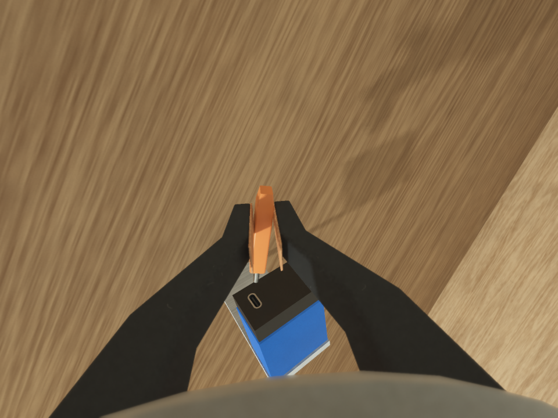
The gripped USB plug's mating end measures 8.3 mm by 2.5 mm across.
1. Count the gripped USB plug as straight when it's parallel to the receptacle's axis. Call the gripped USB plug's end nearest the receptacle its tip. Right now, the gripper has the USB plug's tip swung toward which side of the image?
Left
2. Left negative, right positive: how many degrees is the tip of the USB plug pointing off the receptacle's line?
-18°
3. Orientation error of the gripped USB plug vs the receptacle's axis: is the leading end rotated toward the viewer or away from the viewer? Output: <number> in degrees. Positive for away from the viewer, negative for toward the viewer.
0
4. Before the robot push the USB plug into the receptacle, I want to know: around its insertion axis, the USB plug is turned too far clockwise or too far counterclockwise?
Too far clockwise
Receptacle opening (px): [254, 300]
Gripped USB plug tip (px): [255, 276]
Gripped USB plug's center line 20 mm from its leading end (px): [260, 241]
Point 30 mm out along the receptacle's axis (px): [239, 255]
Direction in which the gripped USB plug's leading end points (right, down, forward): [-0.13, 0.89, 0.44]
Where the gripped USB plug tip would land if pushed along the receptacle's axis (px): [261, 295]
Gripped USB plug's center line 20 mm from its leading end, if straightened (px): [245, 244]
